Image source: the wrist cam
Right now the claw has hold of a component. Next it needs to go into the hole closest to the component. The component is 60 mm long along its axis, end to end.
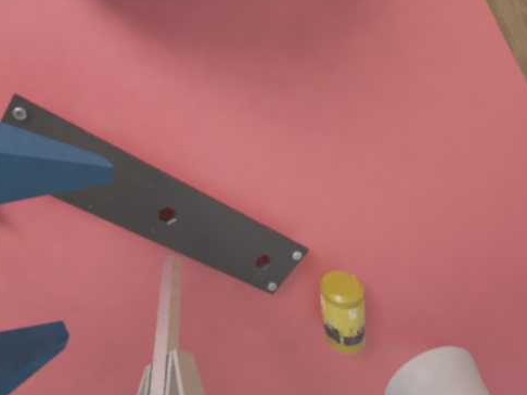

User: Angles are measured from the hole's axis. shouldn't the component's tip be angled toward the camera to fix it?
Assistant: no
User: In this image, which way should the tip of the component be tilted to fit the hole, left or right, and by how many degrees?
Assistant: Left, 10 degrees
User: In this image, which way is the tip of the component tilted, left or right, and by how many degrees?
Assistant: Right, 10 degrees
